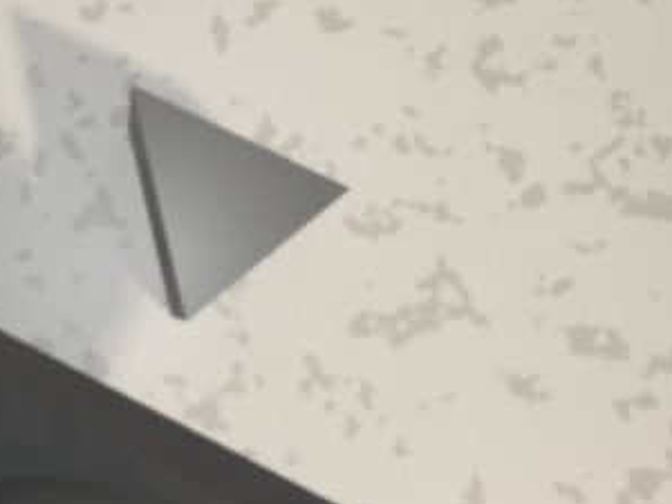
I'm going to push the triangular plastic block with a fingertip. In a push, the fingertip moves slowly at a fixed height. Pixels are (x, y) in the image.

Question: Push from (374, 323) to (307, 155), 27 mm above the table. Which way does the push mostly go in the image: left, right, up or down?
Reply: up

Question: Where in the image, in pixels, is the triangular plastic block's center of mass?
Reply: (210, 208)

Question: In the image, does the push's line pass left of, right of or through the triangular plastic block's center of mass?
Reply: Right of it

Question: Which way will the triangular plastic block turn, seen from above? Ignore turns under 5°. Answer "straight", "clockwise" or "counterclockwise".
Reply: counterclockwise
